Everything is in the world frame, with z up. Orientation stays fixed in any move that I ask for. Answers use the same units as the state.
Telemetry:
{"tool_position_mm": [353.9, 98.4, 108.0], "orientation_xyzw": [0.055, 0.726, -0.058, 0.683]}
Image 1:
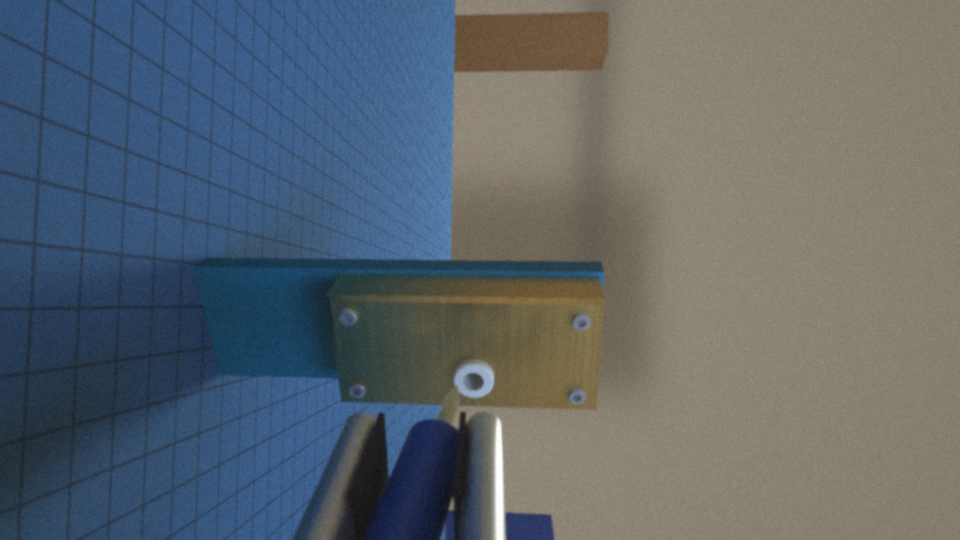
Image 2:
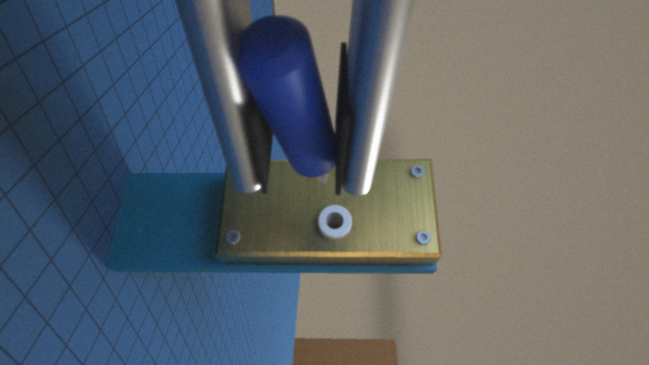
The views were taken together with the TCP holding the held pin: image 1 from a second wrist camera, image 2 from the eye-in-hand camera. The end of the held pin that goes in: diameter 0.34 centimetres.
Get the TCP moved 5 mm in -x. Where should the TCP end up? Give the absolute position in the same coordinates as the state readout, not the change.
[348.9, 98.4, 108.0]
